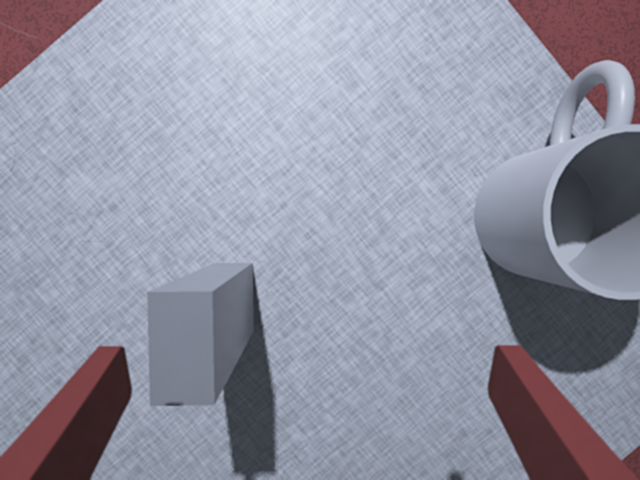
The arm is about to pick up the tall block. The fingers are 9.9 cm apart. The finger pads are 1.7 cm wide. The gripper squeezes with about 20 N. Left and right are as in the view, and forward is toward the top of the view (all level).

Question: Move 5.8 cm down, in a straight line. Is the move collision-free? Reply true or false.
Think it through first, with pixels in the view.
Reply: Path of the gripper's tip: [311, 368] to [311, 321]
Height above the table: 14.5 cm to 8.7 cm
After 3.4 cm, a finger hits the tall block at [157, 353].
Answer: false
